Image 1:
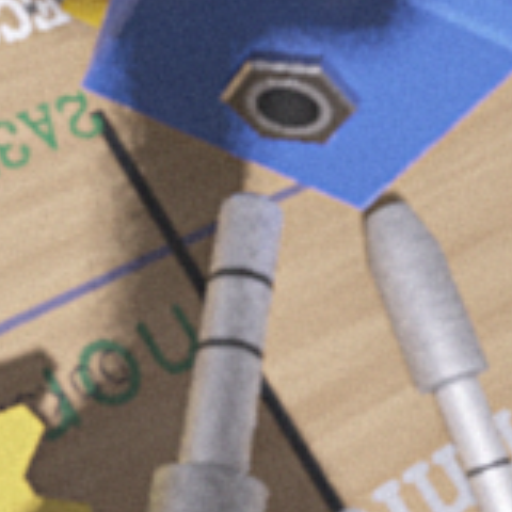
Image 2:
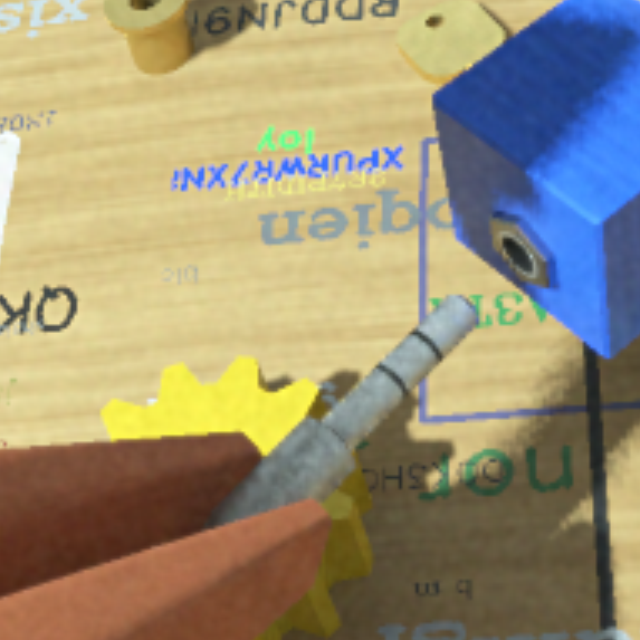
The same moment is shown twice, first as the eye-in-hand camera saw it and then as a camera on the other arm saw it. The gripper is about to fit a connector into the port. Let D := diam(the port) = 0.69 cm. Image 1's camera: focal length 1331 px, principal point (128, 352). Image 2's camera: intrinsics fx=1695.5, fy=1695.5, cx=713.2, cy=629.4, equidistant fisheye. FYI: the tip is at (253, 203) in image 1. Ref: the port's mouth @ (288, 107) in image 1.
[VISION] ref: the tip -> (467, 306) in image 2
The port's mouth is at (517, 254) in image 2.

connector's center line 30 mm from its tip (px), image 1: (210, 483)
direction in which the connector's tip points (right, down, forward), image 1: [0.17, -0.90, 0.40]
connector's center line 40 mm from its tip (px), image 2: (282, 491)
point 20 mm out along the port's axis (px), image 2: (419, 334)
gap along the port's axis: 10.6 mm
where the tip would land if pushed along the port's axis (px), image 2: (518, 264)
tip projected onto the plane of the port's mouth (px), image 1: (275, 119)
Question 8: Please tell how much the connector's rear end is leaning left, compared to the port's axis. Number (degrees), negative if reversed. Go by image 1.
-5
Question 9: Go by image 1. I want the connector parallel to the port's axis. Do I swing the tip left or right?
right
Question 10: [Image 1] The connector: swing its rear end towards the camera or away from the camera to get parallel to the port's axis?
towards
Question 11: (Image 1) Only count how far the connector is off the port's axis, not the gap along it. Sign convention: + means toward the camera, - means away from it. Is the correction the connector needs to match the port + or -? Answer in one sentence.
The correction is +.
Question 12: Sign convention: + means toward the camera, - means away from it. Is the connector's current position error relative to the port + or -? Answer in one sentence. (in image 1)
The error is -.
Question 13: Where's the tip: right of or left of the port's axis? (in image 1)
left
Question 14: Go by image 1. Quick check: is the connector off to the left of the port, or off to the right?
It's off to the left.
